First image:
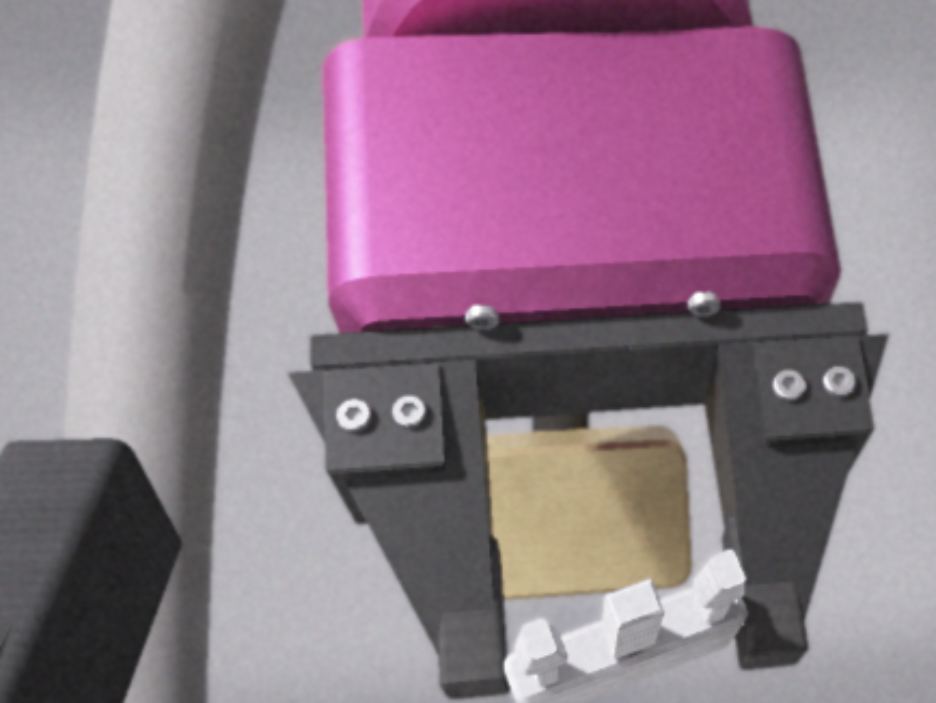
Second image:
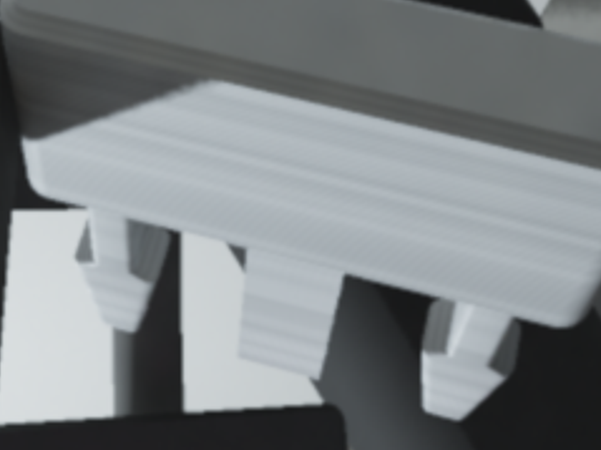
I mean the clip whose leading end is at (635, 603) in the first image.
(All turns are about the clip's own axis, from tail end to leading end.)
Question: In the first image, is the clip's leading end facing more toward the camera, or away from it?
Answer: Toward
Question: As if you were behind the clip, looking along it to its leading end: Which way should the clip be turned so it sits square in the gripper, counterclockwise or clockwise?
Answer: Counterclockwise
